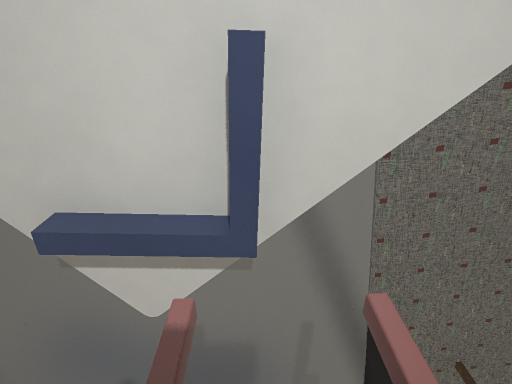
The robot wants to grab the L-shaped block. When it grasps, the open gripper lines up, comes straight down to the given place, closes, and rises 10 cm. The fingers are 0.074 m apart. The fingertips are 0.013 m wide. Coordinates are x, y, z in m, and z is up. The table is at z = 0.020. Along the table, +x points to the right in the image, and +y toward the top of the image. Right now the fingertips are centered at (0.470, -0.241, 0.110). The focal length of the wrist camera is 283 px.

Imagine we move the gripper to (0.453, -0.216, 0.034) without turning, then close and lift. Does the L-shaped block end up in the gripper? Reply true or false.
true

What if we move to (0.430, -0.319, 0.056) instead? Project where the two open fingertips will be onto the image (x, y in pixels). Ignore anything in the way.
(164, 327) and (266, 324)

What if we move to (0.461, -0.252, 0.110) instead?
(179, 326) and (340, 321)

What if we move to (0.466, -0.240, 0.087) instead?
(196, 271) and (341, 268)
